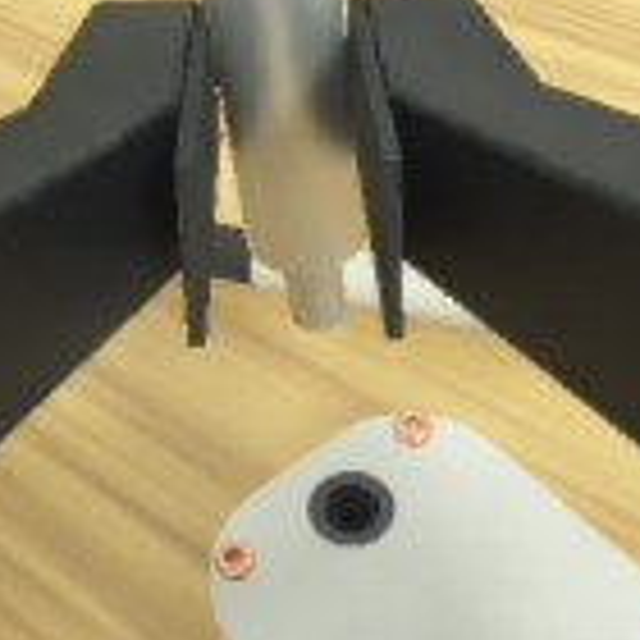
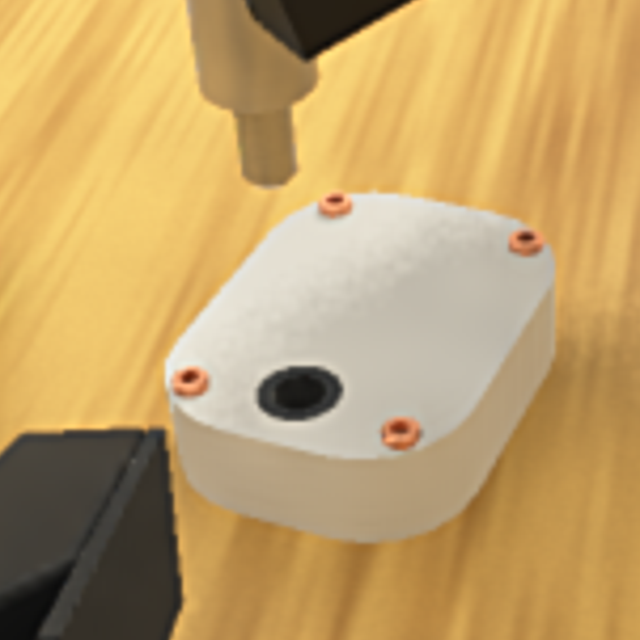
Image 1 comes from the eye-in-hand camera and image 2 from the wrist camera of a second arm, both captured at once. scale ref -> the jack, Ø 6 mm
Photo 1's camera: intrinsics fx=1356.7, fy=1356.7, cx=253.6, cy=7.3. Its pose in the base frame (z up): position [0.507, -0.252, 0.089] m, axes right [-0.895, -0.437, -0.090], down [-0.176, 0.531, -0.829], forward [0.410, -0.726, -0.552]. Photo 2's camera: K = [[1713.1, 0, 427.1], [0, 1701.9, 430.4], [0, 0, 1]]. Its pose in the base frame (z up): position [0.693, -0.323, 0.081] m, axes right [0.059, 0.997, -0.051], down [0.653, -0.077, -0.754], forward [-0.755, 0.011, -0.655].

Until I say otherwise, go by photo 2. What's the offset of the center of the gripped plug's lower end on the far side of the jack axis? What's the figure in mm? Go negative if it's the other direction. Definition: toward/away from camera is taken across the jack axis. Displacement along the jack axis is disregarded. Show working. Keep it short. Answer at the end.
Photo 2: bottom at [270, 177], jack at [299, 392]
Photo 1: bottom at [319, 316], jack at [351, 508]
Let g be the gap along the axis, d the offset away from photo 2's camera, and s the offset to the right in photo 2
s ≈ 0.0 mm
In photo 2 it looks 21.3 mm out along the axis: 0.77 g + 0.63 d = 21.3
In photo 1 it looks -1.5 mm across the axis (right is positive): 0.93 d - 0.38 s = -1.5
Solving: g = 29.0 mm, d = -1.6 mm
So: -1.6
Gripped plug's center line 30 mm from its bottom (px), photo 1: [282, 64]
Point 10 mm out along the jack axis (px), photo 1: [346, 447]
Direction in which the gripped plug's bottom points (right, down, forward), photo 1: [0.13, 0.83, 0.54]
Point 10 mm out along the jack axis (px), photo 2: [289, 320]
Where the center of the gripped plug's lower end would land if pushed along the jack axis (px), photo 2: [300, 402]
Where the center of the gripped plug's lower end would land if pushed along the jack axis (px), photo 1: [336, 503]
